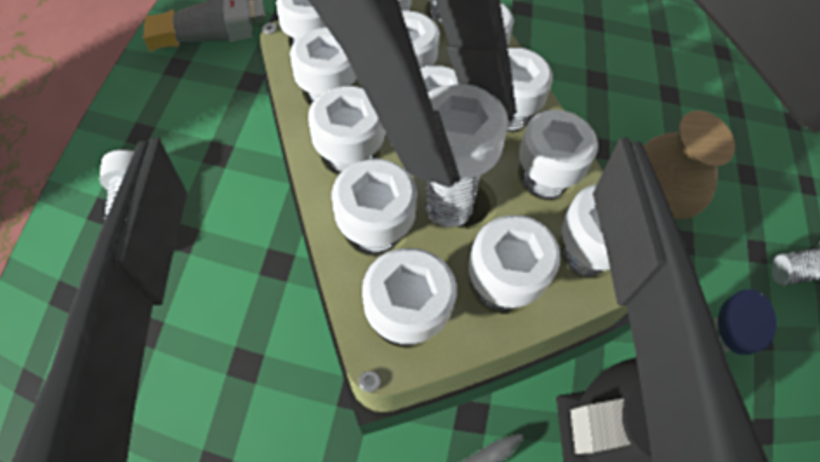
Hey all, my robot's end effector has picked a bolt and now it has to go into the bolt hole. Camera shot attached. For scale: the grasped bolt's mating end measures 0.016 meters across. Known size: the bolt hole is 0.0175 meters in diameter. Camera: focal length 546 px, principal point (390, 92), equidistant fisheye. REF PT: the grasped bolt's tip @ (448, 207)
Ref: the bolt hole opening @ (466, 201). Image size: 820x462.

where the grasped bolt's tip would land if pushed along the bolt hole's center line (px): (448, 208)
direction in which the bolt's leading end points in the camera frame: [0.01, 0.67, 0.74]
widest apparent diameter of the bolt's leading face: 43 px
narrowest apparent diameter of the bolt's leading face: 37 px
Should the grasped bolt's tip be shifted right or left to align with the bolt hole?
right
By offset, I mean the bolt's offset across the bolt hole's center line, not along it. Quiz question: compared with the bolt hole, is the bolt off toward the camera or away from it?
Toward it
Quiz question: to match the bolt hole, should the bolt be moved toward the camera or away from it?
Away from it
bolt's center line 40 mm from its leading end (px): (459, 135)
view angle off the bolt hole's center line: 31 degrees
